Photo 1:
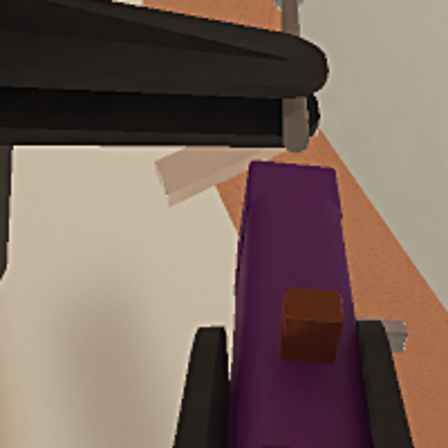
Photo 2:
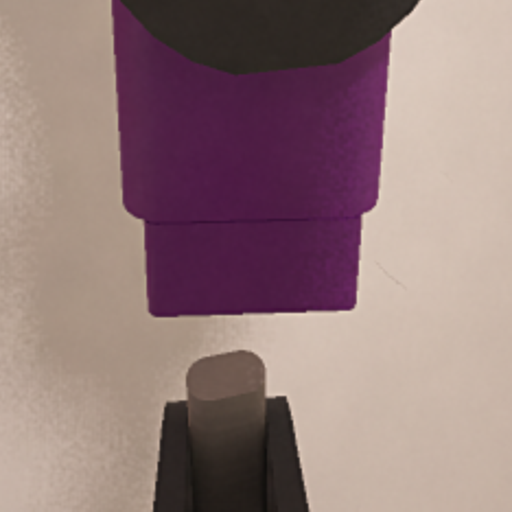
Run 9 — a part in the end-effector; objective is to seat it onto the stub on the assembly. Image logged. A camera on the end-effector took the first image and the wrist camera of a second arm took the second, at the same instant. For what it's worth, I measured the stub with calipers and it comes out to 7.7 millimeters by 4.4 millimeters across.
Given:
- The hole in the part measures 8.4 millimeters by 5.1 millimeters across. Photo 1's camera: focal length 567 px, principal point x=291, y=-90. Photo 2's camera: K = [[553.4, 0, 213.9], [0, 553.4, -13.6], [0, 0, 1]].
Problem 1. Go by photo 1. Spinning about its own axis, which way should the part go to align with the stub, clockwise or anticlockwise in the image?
It should go anticlockwise.

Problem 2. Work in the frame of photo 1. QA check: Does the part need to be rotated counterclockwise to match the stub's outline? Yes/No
Yes

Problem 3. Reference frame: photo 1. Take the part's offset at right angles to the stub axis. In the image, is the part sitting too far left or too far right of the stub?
Left

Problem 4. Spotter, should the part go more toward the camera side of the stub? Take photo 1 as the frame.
Yes

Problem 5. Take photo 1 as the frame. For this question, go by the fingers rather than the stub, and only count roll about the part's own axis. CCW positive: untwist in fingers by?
+9°
